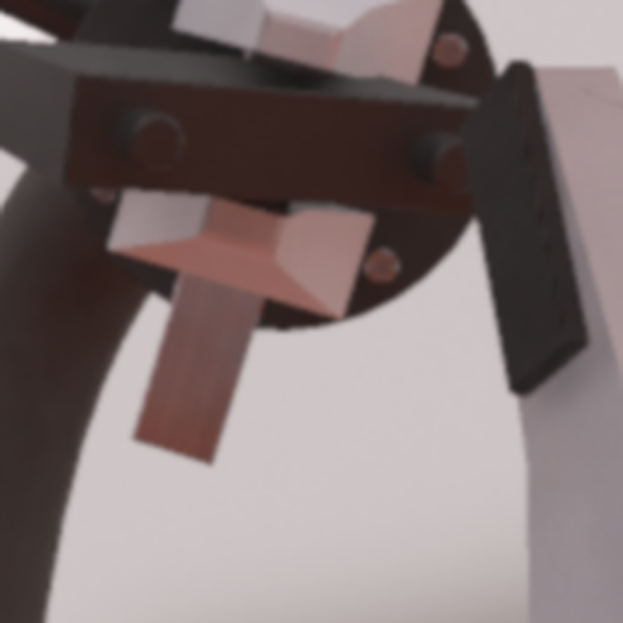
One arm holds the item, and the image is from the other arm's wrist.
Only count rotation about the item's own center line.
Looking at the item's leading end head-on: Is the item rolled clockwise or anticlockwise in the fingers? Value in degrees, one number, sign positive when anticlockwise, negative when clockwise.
9
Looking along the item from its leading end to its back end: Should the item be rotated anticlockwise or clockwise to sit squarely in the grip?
Clockwise
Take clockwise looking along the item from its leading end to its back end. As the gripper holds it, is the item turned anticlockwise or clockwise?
Anticlockwise
